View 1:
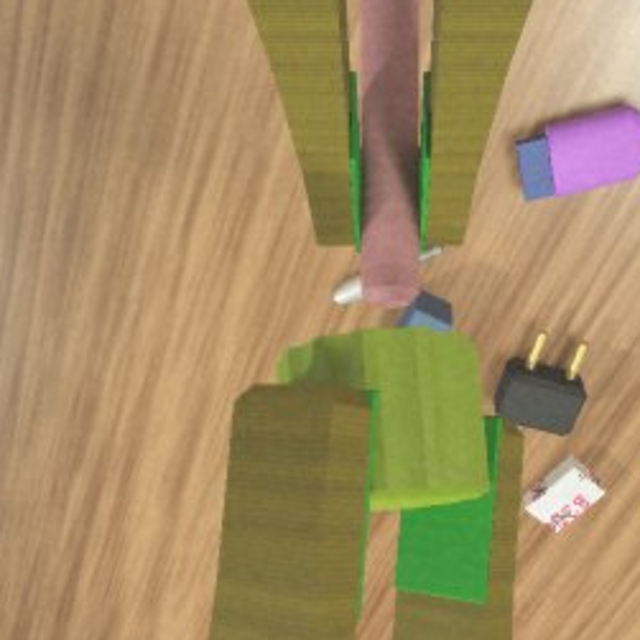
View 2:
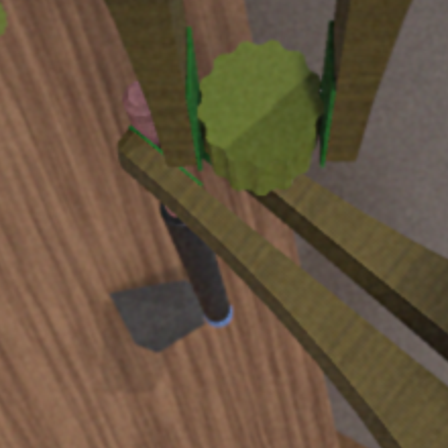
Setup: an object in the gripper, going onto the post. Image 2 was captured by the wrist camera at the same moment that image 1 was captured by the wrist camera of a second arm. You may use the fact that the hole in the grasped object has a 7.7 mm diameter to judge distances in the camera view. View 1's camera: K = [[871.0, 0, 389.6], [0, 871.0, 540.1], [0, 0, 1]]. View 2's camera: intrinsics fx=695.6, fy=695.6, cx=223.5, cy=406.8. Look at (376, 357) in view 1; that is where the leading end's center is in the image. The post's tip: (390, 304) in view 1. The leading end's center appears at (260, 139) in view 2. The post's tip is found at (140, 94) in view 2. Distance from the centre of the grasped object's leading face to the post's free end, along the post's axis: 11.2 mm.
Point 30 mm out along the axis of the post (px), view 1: (390, 544)
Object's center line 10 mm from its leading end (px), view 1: (385, 463)
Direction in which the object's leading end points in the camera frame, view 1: [-0.08, -1.00, 0.06]
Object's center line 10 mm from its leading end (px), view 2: (260, 113)
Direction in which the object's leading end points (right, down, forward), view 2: [0.06, 0.01, 1.00]
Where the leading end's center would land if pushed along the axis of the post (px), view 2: (262, 170)
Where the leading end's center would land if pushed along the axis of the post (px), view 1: (376, 235)
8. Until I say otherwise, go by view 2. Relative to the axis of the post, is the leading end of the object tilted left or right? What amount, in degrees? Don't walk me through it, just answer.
0 degrees
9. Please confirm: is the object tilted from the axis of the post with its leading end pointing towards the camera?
No
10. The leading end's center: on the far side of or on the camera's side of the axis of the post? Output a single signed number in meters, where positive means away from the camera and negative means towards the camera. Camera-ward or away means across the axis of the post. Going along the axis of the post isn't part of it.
-0.0206
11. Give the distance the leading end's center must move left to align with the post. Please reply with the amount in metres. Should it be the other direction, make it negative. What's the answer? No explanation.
+0.0189
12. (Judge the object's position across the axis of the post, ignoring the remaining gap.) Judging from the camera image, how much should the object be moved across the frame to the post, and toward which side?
18.9 mm toward the left
